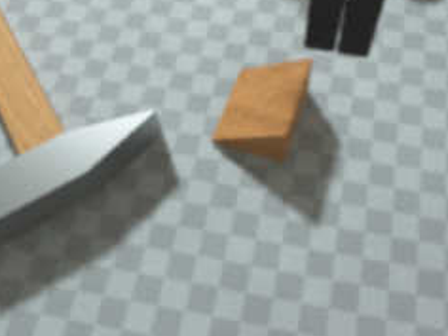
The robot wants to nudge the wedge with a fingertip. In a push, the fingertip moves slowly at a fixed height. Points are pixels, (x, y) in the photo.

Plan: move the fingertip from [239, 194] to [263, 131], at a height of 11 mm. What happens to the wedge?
It slides along with almost no turn.
